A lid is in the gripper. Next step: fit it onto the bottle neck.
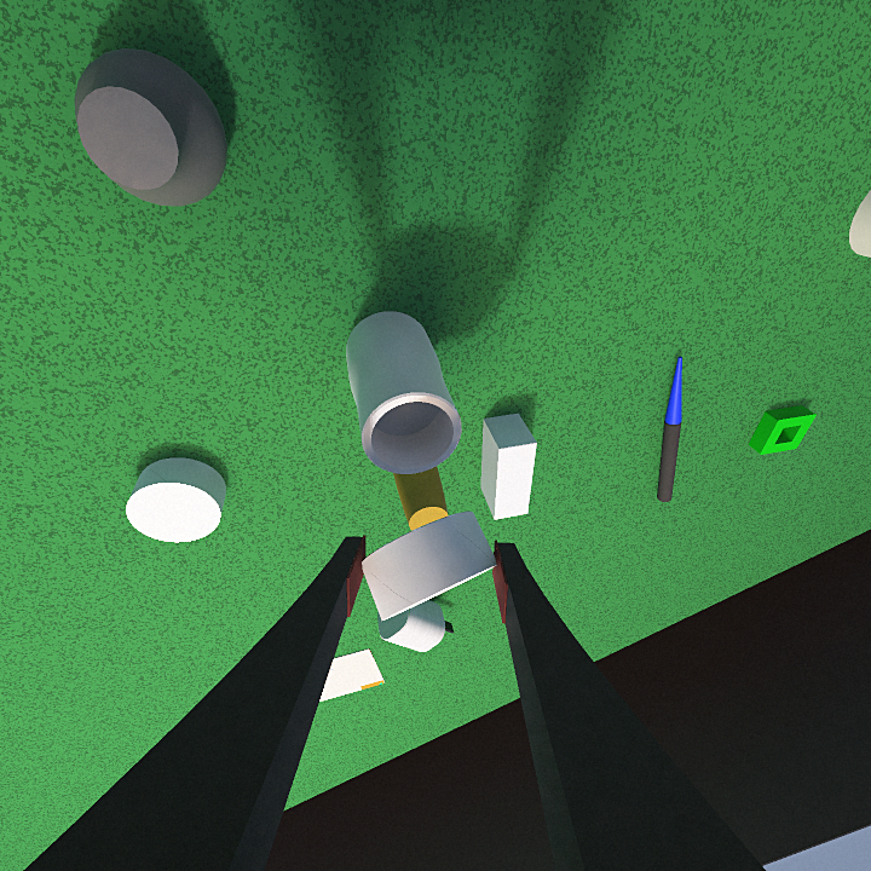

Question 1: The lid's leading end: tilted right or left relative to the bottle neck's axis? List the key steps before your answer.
Leading end at [417, 538]
10 mm back along its center line: [432, 571]
If it were straight, that would be at [424, 567]
The difference has a component of 6.1 px right
At about 3.66 px/mm, that's 6.1 / 3.66 = 1.7 mm
Its tail end leans asin(1.7 / 10) = 10° that way, so its leading end points left
Answer: left
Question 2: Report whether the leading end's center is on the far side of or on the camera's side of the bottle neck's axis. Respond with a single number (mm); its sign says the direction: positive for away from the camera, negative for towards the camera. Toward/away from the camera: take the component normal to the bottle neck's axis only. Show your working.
Leading end at [417, 538], bottle neck at [413, 437]
Gap along the axis ≈ 23.4 mm
Pushed straight on, it lands at [405, 483]
Its miss has a component of 42.5 px away from the camera
Scale that way ≈ 2.39 px/mm
Offset = 42.5 / 2.39 = 17.8 mm
Answer: 17.8
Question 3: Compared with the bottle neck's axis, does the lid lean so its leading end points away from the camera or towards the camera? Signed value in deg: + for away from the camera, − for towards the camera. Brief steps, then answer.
If it were straight, the lid would be seen about 51° from end-on
It's seen about 82° from end-on
Its tail end leans 82 - 51 = 31° away from the camera, so its leading end points towards the camera
Answer: -31
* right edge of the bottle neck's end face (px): [460, 425]
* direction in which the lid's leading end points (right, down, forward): [-0.41, -0.85, 0.33]
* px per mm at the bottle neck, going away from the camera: 2.6
